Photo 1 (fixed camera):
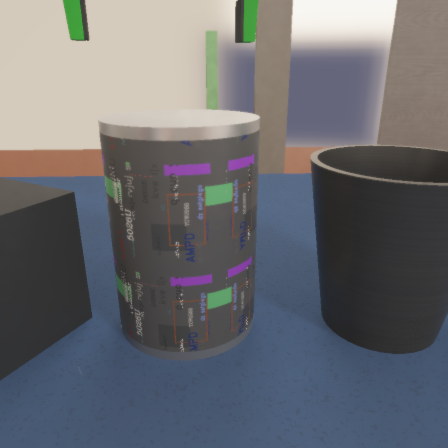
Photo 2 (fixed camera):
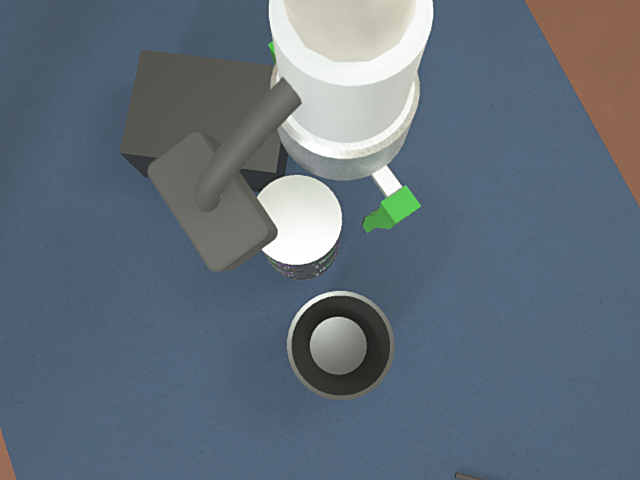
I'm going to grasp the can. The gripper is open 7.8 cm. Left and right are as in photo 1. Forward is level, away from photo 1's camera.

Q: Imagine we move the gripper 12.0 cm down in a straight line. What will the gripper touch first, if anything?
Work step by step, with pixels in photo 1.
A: Path of the gripper's tip: (166, 41) to (176, 247)
Height above the table: 14.4 cm to 2.5 cm
Nothing is in the way.
Answer: Nothing
